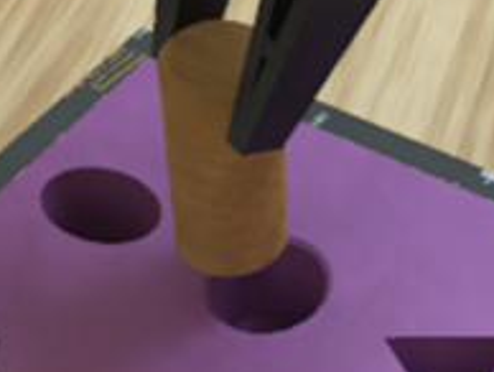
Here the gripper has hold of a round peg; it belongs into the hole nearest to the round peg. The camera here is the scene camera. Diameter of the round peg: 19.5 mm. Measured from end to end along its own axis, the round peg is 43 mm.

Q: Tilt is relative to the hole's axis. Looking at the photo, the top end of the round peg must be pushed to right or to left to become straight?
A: left
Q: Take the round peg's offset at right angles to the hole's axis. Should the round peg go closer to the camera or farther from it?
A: Closer
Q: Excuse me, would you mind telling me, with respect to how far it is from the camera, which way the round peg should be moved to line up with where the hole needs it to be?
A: Nearer the camera
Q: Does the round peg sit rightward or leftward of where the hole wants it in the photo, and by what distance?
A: Leftward, 5.1 mm
